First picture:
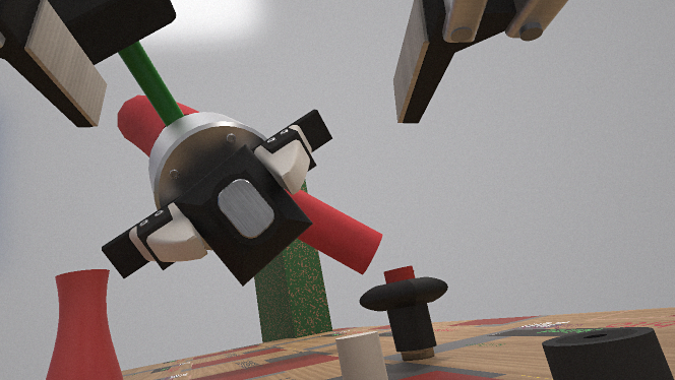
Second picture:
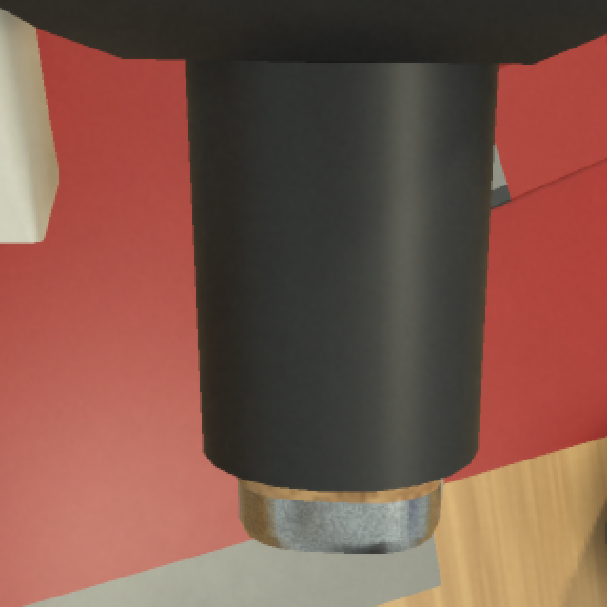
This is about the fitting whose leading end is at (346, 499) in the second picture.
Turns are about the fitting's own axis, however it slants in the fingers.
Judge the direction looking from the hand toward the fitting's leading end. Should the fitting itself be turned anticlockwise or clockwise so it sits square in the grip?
Anticlockwise
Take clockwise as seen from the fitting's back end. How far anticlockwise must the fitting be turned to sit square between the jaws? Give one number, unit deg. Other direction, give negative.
6
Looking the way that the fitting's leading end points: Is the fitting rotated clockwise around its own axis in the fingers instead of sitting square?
Yes
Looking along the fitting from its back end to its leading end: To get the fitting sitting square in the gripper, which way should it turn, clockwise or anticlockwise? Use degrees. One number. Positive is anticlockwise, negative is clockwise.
6
